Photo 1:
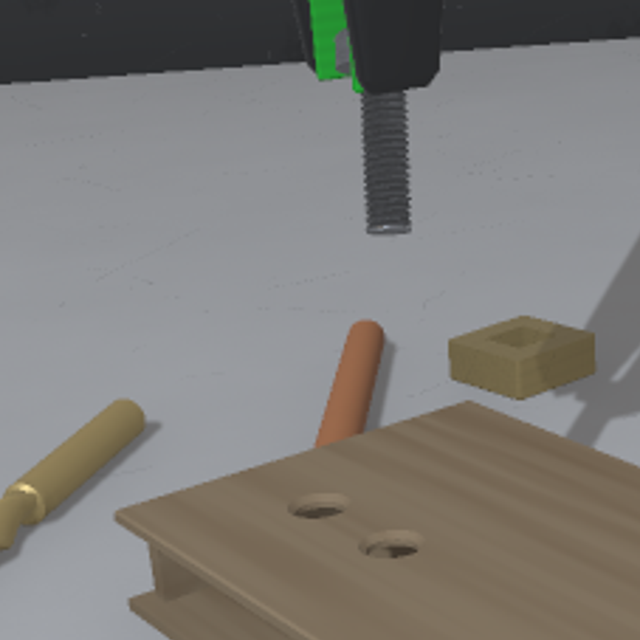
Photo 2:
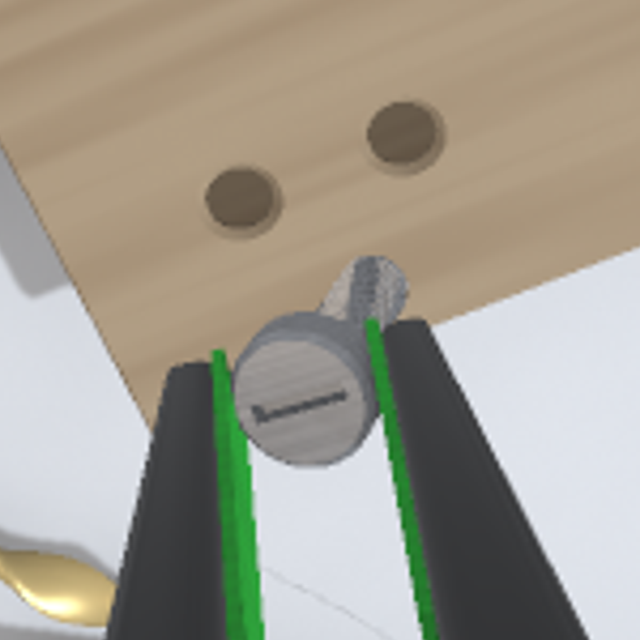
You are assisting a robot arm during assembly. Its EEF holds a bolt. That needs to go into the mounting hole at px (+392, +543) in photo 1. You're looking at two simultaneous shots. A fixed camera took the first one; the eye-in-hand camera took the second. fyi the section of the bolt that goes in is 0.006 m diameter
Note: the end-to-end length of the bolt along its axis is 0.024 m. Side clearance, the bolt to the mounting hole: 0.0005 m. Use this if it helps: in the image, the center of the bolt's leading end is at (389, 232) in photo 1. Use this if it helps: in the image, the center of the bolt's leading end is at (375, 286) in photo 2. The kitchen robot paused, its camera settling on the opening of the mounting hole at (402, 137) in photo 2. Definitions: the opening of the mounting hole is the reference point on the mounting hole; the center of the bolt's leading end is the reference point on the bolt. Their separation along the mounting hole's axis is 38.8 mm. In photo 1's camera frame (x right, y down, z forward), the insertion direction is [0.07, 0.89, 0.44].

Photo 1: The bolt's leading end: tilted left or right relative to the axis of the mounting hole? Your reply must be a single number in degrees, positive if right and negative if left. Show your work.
Leading end at (389, 232)
10 mm back along its center line: (385, 149)
If it were straight, that would be at (382, 150)
The difference has a component of 3.6 px right
At about 8.2 px/mm, that's 3.6 / 8.2 = 0.4 mm
Its tail end leans asin(0.4 / 10) = 2° that way, so its leading end points left
So: -2
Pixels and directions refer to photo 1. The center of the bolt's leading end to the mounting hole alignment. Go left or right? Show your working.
Leading end at (389, 232), mounting hole at (392, 543)
Gap along the axis ≈ 38.8 mm
Pushed straight in, it lands at (412, 520)
Its miss has a component of 22.5 px right
Scale that way ≈ 7.59 px/mm
Offset = 22.5 / 7.59 = 3.0 mm
So: Left
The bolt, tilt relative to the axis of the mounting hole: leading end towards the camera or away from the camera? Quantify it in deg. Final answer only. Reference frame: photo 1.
20 degrees towards
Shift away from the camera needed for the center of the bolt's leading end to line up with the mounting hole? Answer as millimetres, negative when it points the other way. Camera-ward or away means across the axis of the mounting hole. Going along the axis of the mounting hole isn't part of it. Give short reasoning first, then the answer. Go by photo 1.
Photo 1: leading end at (389, 232), mounting hole at (392, 543)
Photo 2: leading end at (375, 286), mounting hole at (402, 137)
Let g be the gap along the axis, d the offset away from photo 1's camera, and s the offset to the right in photo 1
s ≈ 3.0 mm
In photo 1 it looks 38.3 mm out along the axis: 0.91 g + 0.41 d = 38.3
In photo 2 it looks -5.2 mm across the axis (right is positive): -0.91 d + 0.41 s = -5.2
Solving: g = 38.9 mm, d = 7.1 mm
So: -7.1
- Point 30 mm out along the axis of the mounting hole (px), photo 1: (372, 320)
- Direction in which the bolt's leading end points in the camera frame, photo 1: [0.04, 0.99, 0.10]
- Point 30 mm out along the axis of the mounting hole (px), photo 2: (437, 278)
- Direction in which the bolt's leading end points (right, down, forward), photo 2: [0.33, -0.32, 0.89]
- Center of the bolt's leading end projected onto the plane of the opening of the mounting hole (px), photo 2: (339, 101)
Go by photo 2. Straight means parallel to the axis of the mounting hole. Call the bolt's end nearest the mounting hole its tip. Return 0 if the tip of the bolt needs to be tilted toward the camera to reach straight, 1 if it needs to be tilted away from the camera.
0
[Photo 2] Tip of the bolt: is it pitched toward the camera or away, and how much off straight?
Away, 10°
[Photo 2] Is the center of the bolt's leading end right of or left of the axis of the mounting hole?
Left
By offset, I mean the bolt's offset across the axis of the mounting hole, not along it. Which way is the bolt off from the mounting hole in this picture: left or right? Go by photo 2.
left
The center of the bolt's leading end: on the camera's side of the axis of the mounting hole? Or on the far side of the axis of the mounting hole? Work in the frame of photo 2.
Camera's side
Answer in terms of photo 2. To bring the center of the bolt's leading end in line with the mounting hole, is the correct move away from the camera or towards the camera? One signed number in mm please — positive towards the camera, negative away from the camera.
-5.4
